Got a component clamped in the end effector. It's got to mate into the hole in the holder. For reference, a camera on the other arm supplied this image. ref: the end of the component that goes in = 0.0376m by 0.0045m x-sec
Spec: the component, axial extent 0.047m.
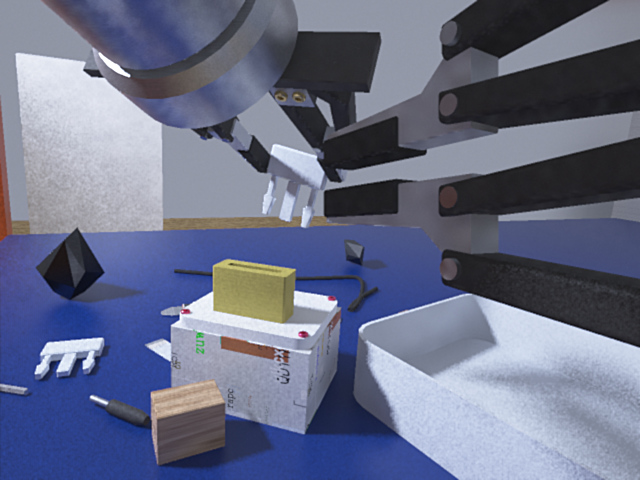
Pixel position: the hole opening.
(254,267)
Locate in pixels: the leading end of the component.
(285,220)
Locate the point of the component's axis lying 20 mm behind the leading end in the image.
(292,192)
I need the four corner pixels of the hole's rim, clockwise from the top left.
(226,264), (231,262), (283,270), (279,272)
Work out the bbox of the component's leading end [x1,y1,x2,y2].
[262, 212, 308, 228]
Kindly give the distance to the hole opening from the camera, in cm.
27.8 cm
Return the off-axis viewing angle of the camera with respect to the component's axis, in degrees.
78
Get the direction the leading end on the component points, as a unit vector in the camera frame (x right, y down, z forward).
[-0.26, 0.94, 0.22]
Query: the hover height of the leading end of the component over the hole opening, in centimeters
3.2
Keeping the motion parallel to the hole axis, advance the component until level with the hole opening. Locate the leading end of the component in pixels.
(283,264)
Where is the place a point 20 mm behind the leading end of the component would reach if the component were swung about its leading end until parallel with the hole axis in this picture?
(286,190)
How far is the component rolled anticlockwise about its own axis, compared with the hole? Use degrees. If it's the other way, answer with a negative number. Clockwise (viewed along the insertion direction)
-3
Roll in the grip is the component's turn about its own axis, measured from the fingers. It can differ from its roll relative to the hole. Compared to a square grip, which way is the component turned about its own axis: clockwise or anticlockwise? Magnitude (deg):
0°
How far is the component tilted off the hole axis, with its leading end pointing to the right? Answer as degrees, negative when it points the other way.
-11
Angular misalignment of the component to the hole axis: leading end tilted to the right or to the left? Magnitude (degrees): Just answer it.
11° left
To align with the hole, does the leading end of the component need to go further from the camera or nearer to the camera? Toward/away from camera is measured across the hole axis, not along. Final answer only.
nearer
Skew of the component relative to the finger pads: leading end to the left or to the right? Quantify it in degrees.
9° left
